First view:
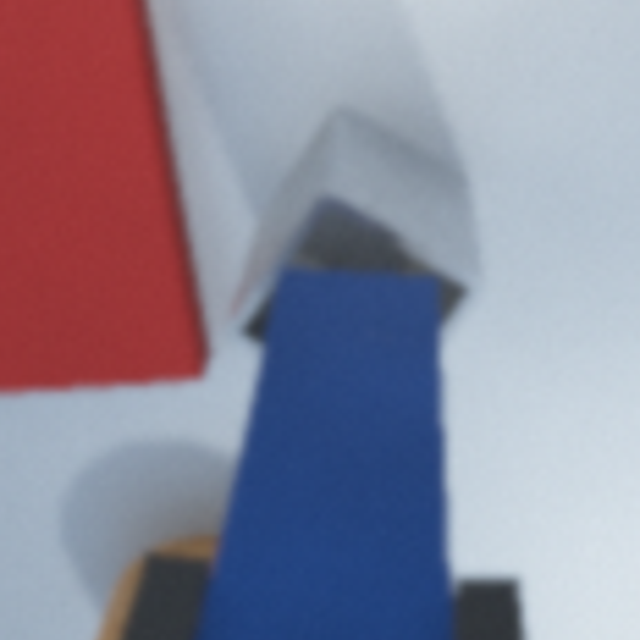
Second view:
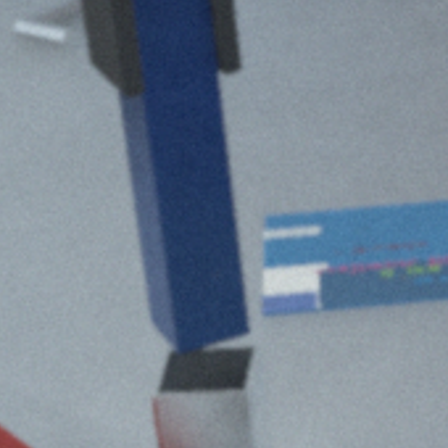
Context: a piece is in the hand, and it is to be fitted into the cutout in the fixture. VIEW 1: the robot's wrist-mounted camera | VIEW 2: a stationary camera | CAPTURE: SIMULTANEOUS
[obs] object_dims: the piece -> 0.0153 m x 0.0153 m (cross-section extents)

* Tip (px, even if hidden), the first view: (353, 339)
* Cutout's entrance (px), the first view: (354, 312)
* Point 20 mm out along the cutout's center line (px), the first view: (347, 395)
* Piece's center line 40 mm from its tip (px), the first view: (335, 547)
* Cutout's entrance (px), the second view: (206, 369)
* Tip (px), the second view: (201, 331)
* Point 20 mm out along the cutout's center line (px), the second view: (195, 283)
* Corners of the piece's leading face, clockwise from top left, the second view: (156, 326), (220, 308), (246, 335), (180, 354)
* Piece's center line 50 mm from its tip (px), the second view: (170, 104)
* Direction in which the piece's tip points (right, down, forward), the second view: [0.03, 0.89, 0.46]
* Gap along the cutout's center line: 8.6 mm
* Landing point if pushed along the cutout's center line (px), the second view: (205, 367)
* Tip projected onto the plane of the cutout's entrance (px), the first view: (356, 305)
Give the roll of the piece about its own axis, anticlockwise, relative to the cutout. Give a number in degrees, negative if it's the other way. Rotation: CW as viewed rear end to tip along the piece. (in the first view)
+29
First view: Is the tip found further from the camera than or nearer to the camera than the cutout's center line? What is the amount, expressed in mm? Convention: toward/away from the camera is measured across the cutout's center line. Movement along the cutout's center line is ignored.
Nearer, 0.8 mm
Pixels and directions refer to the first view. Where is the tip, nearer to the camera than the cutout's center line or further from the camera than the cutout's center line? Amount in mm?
Nearer, 0.8 mm
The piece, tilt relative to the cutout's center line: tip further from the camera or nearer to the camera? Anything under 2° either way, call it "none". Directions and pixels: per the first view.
none
